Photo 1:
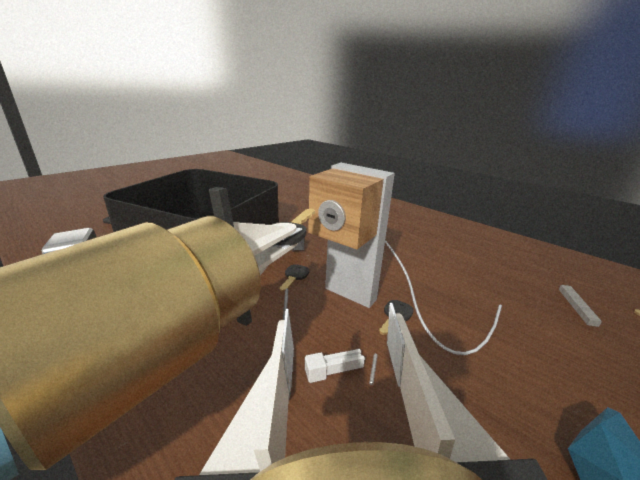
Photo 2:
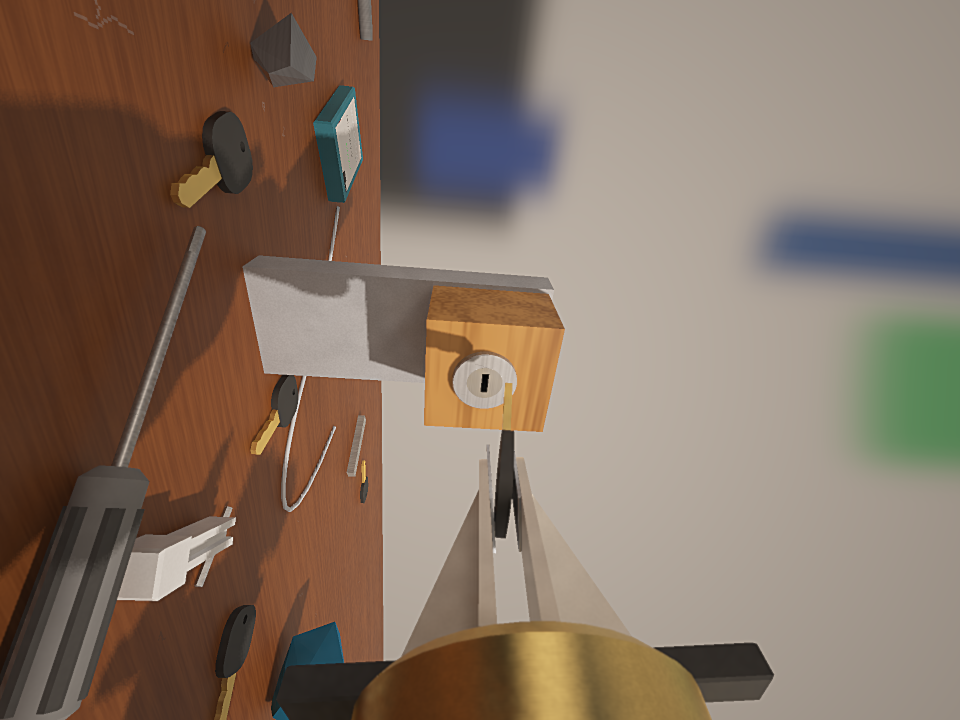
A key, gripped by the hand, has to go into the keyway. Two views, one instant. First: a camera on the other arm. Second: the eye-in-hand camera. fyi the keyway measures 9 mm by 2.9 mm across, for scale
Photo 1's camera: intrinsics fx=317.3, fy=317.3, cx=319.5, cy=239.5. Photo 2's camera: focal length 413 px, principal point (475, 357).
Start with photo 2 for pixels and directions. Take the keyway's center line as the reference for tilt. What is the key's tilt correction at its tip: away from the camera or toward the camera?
The tip needs 8° away from the camera.

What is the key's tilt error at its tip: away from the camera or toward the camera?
The tip is off by 8° toward the camera.

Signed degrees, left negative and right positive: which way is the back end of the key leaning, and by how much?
-7°

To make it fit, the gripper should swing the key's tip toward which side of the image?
Left

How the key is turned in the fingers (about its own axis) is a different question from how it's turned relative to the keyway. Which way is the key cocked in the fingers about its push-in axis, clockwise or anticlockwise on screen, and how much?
clockwise, 5°

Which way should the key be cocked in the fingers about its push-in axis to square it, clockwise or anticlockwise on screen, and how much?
anticlockwise, 5°

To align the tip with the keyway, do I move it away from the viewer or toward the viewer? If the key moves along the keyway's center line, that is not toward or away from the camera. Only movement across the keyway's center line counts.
away

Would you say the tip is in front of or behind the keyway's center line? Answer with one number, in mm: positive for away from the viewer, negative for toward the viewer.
-7
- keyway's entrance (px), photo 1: (330, 216)
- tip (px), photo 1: (312, 210)
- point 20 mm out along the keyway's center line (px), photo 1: (316, 223)
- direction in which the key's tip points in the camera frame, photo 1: [0.45, -0.48, 0.76]
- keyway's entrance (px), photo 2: (484, 383)
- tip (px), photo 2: (508, 386)
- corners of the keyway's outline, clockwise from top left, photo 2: (482, 373), (489, 374), (487, 392), (480, 392)
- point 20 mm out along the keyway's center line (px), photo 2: (486, 413)
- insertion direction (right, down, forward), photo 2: [-0.02, -0.51, 0.86]
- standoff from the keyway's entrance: 14 mm
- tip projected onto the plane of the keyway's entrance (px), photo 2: (505, 365)
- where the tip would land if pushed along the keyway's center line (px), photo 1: (322, 205)

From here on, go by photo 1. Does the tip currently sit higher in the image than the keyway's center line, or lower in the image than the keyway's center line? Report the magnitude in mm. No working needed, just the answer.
higher, 11 mm

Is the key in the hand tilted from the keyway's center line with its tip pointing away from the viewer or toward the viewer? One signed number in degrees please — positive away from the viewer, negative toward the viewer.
4

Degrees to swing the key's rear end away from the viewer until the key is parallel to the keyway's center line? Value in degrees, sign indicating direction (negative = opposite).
4
